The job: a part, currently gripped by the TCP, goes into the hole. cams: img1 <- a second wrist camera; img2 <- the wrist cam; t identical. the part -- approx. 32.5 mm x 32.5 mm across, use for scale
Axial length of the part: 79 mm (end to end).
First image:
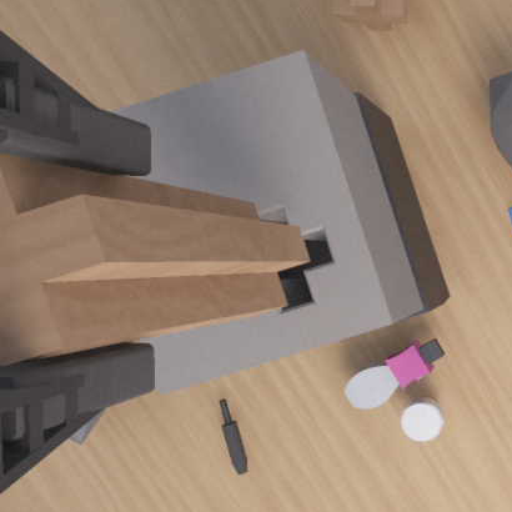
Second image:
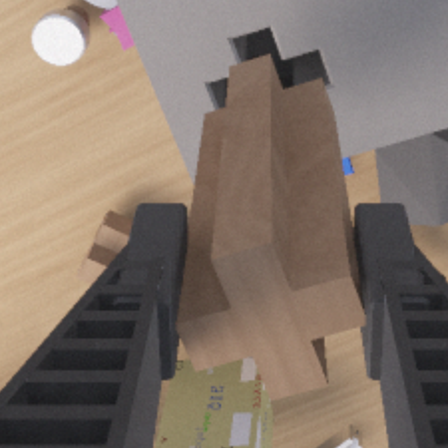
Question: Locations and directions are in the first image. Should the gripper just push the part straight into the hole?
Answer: Yes. It's lined up and straight, so slide it straight in.
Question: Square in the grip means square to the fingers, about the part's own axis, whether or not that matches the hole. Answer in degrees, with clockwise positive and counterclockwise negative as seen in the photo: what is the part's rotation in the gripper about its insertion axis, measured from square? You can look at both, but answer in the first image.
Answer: -18°
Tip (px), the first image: (253, 259)
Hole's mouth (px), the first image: (280, 259)
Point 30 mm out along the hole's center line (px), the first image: (230, 259)
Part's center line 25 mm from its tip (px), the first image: (203, 259)
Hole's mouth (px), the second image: (269, 84)
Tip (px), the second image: (269, 113)
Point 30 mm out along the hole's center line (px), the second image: (269, 137)
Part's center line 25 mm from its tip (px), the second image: (270, 163)
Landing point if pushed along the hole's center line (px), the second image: (269, 84)
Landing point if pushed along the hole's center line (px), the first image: (280, 259)
